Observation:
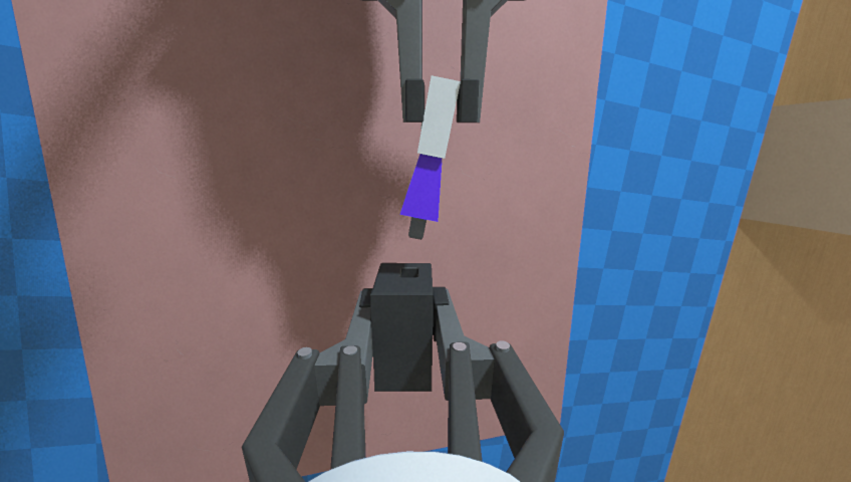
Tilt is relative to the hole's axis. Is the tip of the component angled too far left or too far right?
Too far left
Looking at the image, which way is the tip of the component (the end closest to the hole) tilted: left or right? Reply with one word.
left
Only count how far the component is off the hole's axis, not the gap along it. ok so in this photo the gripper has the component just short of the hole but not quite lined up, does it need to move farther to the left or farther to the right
farther to the left
